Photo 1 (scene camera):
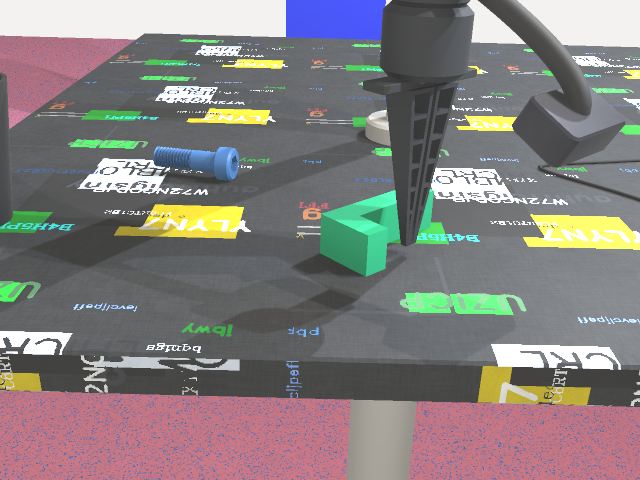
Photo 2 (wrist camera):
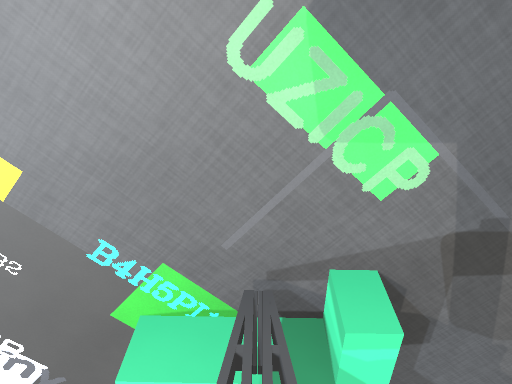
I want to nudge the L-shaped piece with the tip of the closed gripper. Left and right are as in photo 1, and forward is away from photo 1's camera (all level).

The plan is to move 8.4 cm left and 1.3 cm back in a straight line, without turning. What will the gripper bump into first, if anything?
The L-shaped piece
